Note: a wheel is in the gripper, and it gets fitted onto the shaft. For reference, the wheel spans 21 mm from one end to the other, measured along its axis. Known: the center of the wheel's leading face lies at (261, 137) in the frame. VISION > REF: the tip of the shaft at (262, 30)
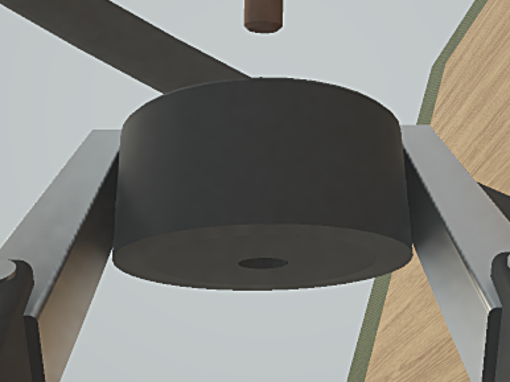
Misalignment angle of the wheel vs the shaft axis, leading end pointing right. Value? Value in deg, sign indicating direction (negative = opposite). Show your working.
Leading end at (261, 137)
20 mm back along its center line: (262, 255)
If it were straight, that would be at (257, 258)
The difference has a component of 5.3 px right
At about 6.22 px/mm, that's 5.3 / 6.22 = 0.9 mm
Its tail end leans asin(0.9 / 20) = 3° that way, so its leading end points left
So: -3
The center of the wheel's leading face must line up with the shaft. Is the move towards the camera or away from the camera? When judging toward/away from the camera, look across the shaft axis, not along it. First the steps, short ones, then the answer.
Leading end at (261, 137), shaft at (262, 30)
Gap along the axis ≈ 17.5 mm
Pushed straight on, it lands at (264, 34)
Its miss has a component of 4.5 px away from the camera
Scale that way ≈ 1.36 px/mm
Offset = 4.5 / 1.36 = 3.3 mm
So: Towards
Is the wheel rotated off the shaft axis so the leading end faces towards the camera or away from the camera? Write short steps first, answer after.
If it were straight, the wheel would be seen about 85° from end-on
It's seen about 68° from end-on
Its tail end leans 85 - 68 = 17° towards the camera, so its leading end points away from the camera
So: Away
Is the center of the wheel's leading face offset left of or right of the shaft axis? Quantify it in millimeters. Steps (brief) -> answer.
Leading end at (261, 137), shaft at (262, 30)
Gap along the axis ≈ 17.5 mm
Pushed straight on, it lands at (264, 34)
Its miss has a component of 1.8 px right
Scale that way ≈ 5.94 px/mm
Offset = 1.8 / 5.94 = 0.3 mm
So: 0.3 mm right
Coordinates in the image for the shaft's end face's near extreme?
(263, 26)
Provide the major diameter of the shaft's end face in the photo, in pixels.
30
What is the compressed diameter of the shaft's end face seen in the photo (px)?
7
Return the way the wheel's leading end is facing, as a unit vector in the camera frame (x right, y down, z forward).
[-0.02, -0.91, 0.40]
